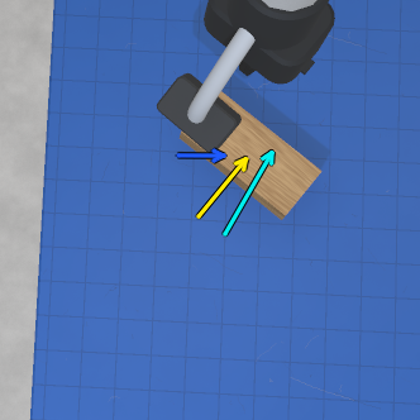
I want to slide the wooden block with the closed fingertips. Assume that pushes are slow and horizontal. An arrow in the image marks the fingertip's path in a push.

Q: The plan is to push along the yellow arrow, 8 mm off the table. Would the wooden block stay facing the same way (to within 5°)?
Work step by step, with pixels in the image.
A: The push goes from [198, 216] to [246, 158].
In the image, it goes mostly up.
The center of mass is at [249, 154].
The push's line passes through the center of mass.
Pushing up, through the center of mass, slides it with almost no turn.
Answer: Yes.
